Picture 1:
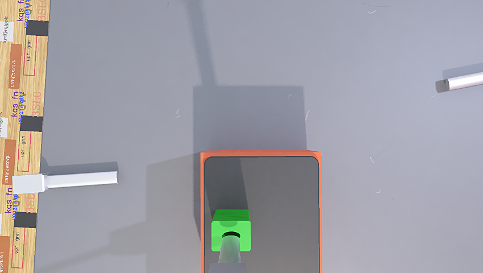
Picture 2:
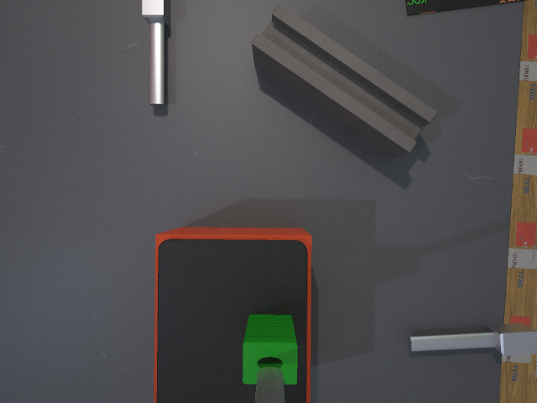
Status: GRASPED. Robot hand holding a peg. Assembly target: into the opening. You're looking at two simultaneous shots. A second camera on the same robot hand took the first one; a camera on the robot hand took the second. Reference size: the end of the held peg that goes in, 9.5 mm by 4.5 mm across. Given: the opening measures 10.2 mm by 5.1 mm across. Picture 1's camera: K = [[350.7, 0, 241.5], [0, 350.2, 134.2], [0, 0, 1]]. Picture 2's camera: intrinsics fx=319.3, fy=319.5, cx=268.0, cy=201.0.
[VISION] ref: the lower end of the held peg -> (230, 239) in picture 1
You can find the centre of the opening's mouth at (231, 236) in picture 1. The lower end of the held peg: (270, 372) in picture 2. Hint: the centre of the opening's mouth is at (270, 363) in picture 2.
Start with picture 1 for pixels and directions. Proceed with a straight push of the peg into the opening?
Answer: Yes. It's lined up and straight, so guide it straight in.
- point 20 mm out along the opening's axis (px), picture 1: (230, 247)
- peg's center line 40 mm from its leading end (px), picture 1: (228, 267)
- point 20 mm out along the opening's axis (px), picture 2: (269, 393)
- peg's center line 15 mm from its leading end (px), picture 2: (269, 397)
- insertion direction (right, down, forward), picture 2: [0.01, 0.01, 1.00]
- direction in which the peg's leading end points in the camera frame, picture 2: [0.01, 0.01, 1.00]
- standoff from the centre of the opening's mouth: 6.8 mm
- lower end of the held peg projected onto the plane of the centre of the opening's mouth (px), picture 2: (270, 363)
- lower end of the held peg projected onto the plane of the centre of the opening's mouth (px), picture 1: (231, 236)
